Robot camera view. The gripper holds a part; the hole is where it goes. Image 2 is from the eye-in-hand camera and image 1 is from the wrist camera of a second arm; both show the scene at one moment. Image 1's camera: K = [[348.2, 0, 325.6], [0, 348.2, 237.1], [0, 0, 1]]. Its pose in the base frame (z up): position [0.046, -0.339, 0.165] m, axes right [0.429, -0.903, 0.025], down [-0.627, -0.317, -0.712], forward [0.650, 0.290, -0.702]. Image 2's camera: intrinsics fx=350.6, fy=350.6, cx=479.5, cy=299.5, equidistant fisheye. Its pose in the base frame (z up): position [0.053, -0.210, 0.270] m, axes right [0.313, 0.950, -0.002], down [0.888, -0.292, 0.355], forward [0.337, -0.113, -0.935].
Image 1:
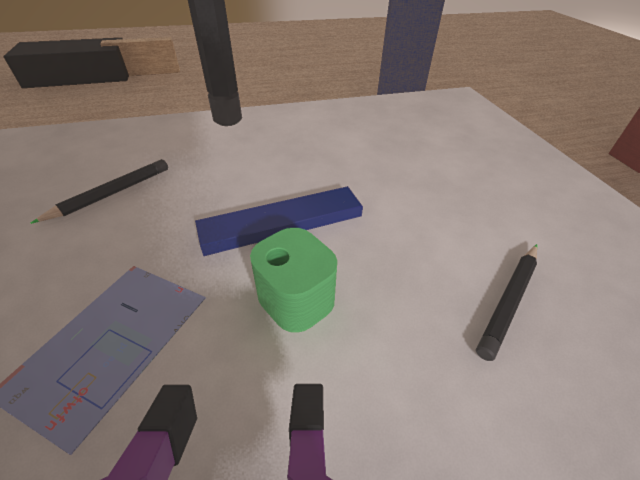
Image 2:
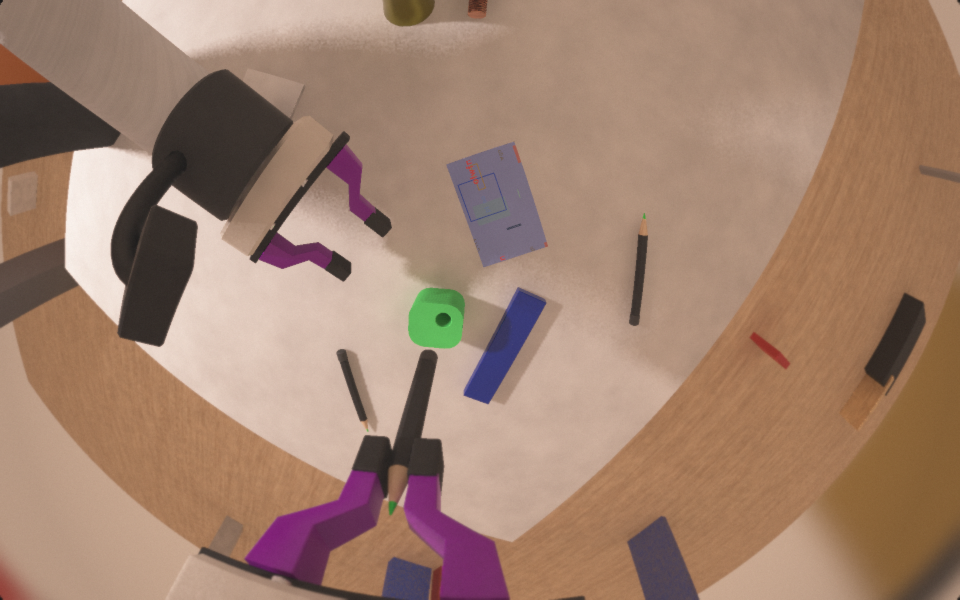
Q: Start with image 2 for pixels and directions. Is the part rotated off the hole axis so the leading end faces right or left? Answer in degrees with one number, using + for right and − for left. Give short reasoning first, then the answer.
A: Leading end at [429, 356]
50 mm back along its center line: [413, 417]
If it were straight, that would be at [413, 417]
The difference has a component of 0.0 px right
At about 2.47 px/mm, that's 0.0 / 2.47 = 0.0 mm
Its back end leans asin(0.0 / 50) = 0° that way
Answer: 0

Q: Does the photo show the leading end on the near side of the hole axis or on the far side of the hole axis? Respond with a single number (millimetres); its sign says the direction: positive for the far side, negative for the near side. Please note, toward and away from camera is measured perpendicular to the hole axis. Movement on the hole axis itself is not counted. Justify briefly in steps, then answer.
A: Image 2: leading end at [429, 356], hole at [443, 320]
Image 1: leading end at [228, 120], hole at [277, 256]
Let g be the gap along the axis, d the offset away from image 2's camera, and s the offset to the right in image 2
s ≈ -3.2 mm
In image 2 it looks 20.2 mm out along the axis: 0.42 g + 0.91 d + 0.01 s = 20.2
In image 1 it looks 46.4 mm out along the axis: 0.68 g + 0.26 d + 0.69 s = 46.4
Solving: g = 76.5 mm, d = -13.1 mm
Answer: -13.1

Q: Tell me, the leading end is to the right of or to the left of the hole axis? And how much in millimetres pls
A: 3.2 mm left

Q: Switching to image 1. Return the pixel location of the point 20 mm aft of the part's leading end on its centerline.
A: [216, 55]

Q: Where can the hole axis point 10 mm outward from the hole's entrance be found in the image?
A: [276, 242]

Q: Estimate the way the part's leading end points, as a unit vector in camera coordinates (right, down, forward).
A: [-0.02, 0.71, 0.70]

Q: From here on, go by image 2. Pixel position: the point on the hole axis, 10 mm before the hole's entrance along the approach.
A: [442, 326]

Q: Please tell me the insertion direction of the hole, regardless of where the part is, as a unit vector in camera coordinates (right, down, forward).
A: [0.00, -0.36, 0.93]

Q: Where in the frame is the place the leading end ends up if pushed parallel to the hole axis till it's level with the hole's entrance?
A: [443, 302]

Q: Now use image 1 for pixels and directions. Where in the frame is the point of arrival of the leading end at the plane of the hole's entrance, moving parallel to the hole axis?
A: [255, 270]

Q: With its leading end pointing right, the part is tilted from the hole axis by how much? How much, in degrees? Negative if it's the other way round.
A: 0
